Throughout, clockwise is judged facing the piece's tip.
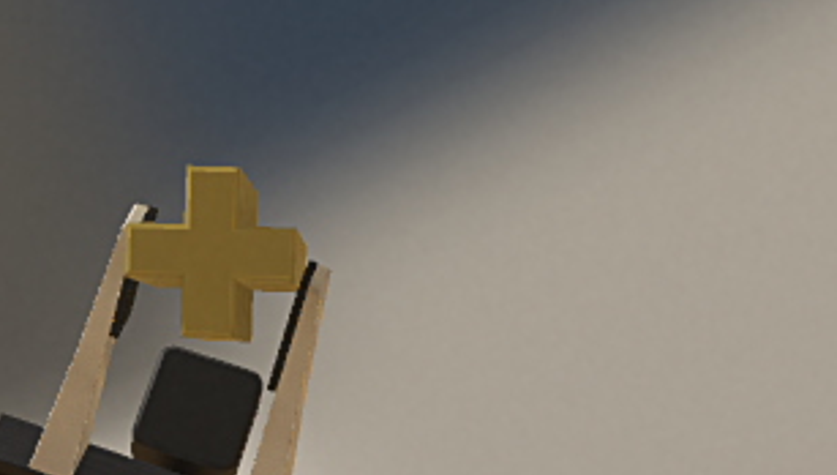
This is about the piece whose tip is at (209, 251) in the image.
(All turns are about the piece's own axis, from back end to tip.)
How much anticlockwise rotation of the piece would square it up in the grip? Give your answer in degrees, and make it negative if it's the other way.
-16.5
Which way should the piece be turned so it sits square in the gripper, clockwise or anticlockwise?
Clockwise
